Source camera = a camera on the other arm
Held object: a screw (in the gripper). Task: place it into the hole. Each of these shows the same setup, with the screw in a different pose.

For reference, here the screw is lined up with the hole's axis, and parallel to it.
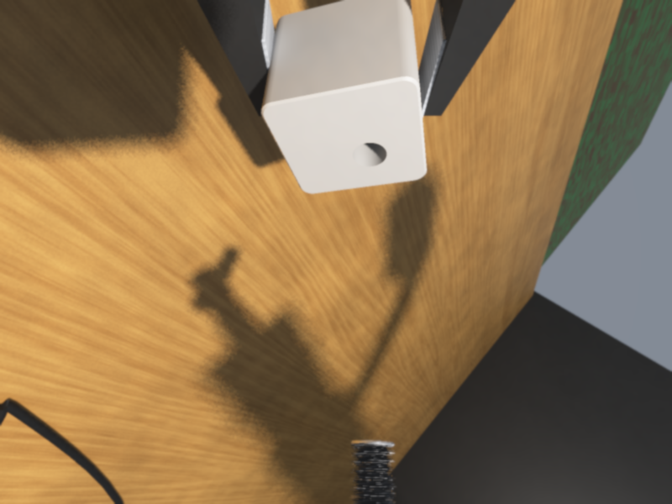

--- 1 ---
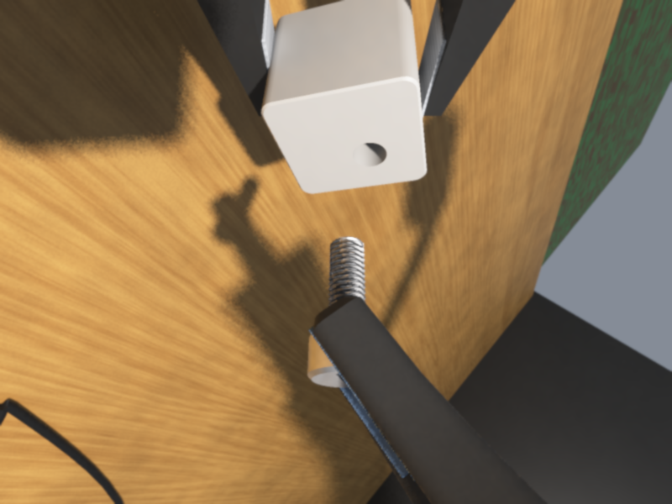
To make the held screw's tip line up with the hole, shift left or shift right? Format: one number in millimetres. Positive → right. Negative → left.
5
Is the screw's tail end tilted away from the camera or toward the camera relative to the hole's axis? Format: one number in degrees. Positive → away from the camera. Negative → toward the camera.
-1.6
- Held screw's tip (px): (346, 245)
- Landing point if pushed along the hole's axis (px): (349, 155)
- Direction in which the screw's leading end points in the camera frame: [0.01, -0.86, 0.51]

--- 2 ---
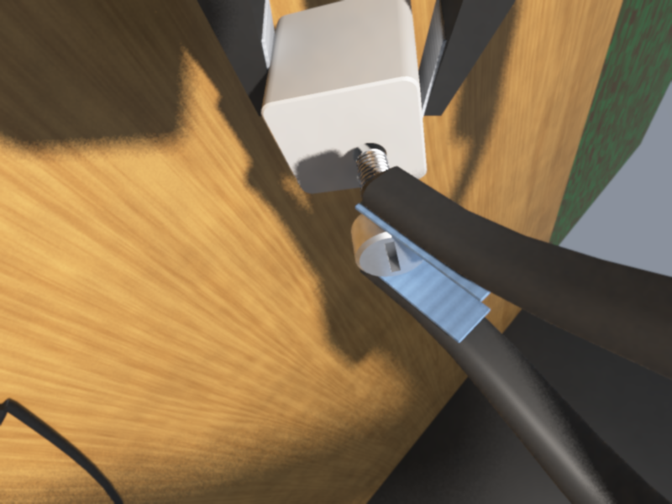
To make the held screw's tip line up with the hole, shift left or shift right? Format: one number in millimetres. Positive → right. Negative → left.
0
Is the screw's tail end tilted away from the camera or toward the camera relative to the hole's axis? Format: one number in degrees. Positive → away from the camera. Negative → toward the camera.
-8.0
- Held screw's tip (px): (371, 161)
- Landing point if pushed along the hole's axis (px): (371, 146)
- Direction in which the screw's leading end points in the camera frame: [-0.09, -0.79, 0.61]

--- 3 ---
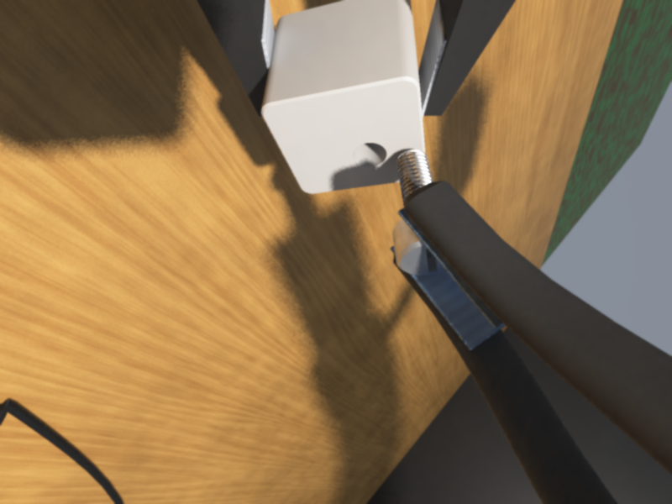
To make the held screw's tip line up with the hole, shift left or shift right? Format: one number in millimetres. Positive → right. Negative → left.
-11
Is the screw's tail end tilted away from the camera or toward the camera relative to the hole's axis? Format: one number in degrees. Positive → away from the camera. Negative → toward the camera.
-2.8
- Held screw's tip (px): (411, 160)
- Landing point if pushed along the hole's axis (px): (411, 154)
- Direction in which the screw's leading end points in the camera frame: [-0.04, -0.84, 0.53]

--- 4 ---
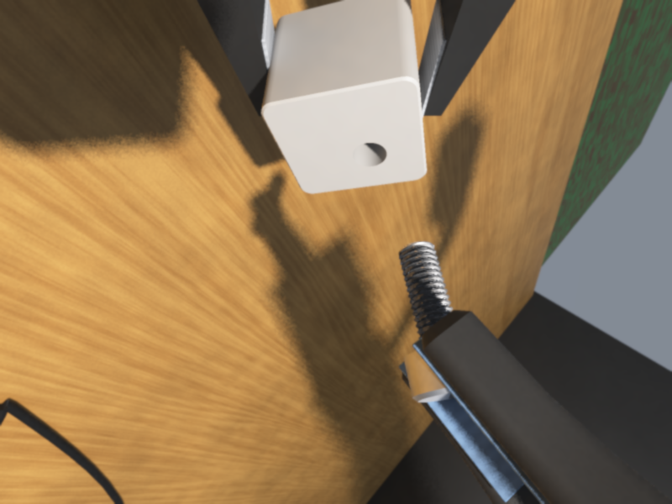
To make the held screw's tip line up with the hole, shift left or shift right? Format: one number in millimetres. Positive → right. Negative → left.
-10
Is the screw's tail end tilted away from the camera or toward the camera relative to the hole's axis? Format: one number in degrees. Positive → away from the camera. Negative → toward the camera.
3.2
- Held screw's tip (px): (415, 249)
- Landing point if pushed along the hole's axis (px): (408, 145)
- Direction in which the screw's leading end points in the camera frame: [-0.15, -0.88, 0.45]

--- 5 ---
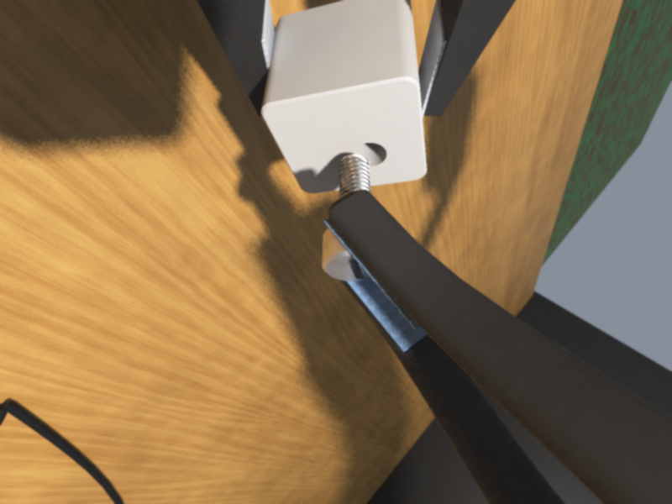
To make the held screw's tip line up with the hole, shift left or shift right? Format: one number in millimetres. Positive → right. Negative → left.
4
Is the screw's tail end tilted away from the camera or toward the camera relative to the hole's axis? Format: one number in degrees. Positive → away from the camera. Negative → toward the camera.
1.0
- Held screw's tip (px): (354, 163)
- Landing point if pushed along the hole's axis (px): (354, 154)
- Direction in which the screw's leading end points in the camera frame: [0.01, -0.88, 0.47]

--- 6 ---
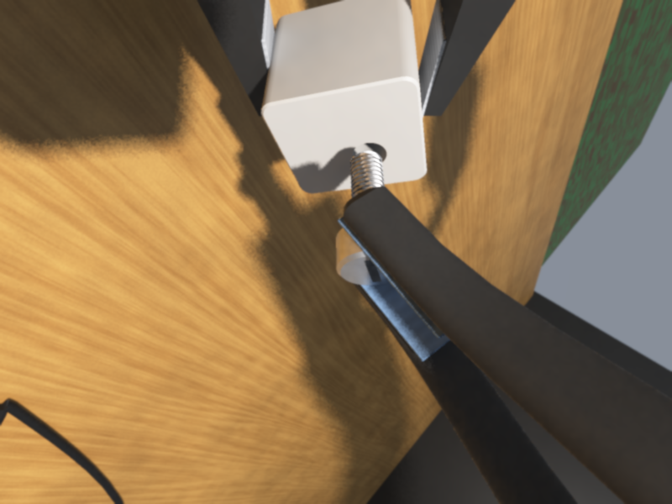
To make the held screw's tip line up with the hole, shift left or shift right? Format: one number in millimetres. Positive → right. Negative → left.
1
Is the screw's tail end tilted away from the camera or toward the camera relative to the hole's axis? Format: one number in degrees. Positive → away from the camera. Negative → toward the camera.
-0.4
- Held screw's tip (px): (366, 161)
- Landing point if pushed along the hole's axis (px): (365, 143)
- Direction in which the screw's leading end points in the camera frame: [-0.01, -0.87, 0.49]

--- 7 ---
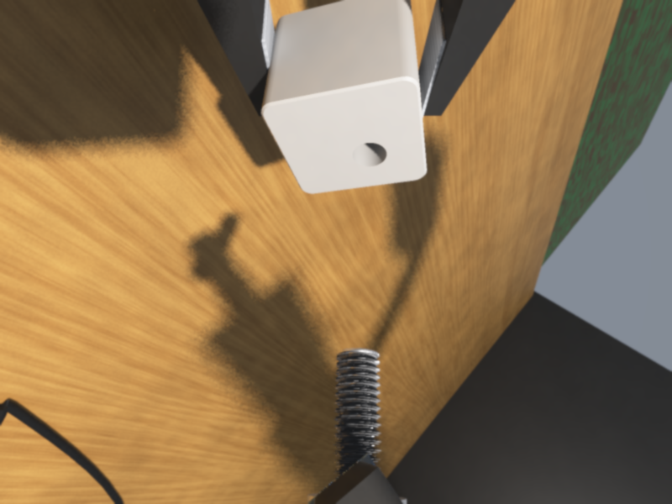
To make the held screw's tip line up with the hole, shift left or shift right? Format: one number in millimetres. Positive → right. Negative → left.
3
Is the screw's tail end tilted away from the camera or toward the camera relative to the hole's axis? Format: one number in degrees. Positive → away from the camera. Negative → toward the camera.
0.0
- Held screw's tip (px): (357, 353)
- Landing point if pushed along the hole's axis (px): (359, 137)
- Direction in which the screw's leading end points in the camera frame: [0.03, -0.88, 0.48]
